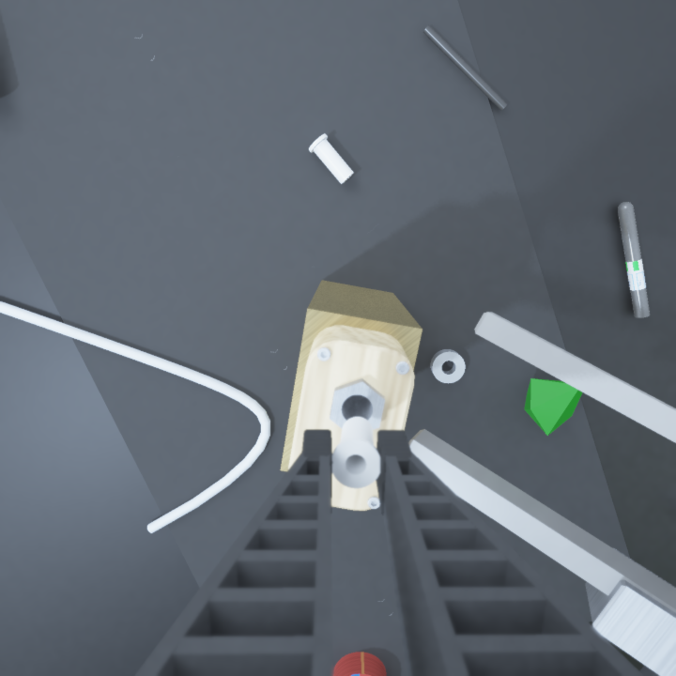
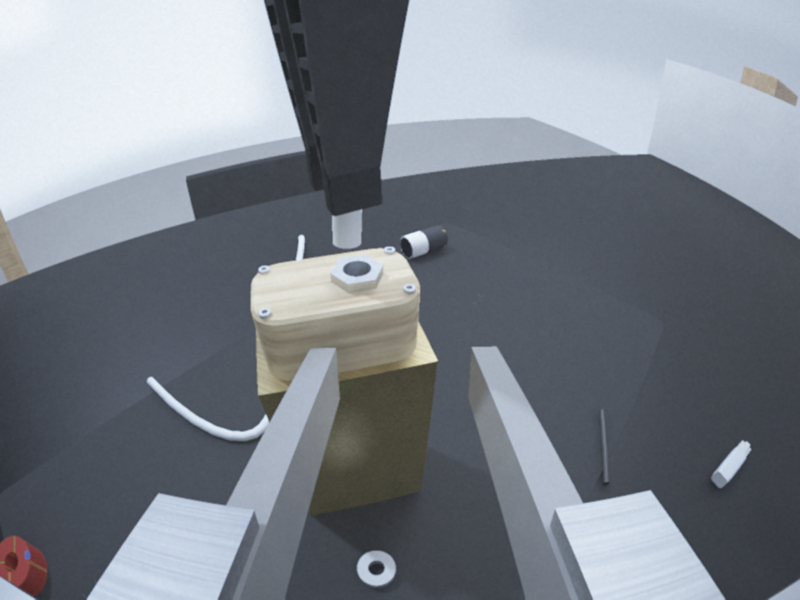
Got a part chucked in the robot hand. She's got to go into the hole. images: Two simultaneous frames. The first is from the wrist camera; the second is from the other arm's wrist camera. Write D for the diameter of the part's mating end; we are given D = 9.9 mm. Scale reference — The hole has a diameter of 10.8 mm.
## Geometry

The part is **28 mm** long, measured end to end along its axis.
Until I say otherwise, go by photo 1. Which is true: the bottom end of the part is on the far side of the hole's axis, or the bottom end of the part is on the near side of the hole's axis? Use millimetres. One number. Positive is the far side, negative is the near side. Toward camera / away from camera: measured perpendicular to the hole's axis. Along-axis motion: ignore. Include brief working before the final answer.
Photo 1: tip at (357, 431), hole at (357, 409)
Photo 2: tip at (346, 242), hole at (356, 268)
Let g be the gap along the axis, d the offset away from photo 1's camera, and s the offset to the right in photo 1
s ≈ -0.4 mm
In photo 1 it looks 7.1 mm out along the axis: 0.35 g + 0.94 d = 7.1
In photo 2 it looks 9.5 mm out along the axis: 0.83 g - 0.22 d - 0.51 s = 9.5
Solving: g = 12.0 mm, d = 3.1 mm
Answer: 3.1

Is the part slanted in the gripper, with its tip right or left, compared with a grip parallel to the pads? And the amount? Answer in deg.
Right, 5°

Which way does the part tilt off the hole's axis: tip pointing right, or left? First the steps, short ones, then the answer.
Tip at (357, 431)
20 mm back along its center line: (356, 454)
If it were straight, that would be at (359, 459)
The difference has a component of 2.6 px left
At about 3.55 px/mm, that's 2.6 / 3.55 = 0.7 mm
Its rear end leans asin(0.7 / 20) = 2° that way, so its tip points right
Answer: Right

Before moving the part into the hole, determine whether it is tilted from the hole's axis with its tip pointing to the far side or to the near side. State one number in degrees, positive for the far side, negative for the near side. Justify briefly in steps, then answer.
Tip at (357, 431)
20 mm back along its center line: (356, 454)
If it were straight, that would be at (359, 459)
The difference has a component of 5.6 px to the near side
At about 3.3 px/mm, that's 5.6 / 3.3 = 1.7 mm
Its rear end leans asin(1.7 / 20) = 5° that way, so its tip points to the far side
Answer: 5

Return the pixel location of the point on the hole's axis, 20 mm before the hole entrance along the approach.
(358, 432)

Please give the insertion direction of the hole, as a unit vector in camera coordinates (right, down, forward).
[0.01, -0.20, 0.98]

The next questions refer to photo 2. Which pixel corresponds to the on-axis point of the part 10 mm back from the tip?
(347, 216)

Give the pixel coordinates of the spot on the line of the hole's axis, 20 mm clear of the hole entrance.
(354, 220)

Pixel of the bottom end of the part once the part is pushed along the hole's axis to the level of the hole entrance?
(348, 270)

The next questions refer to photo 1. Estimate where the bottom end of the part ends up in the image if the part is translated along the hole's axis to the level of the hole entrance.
(356, 418)
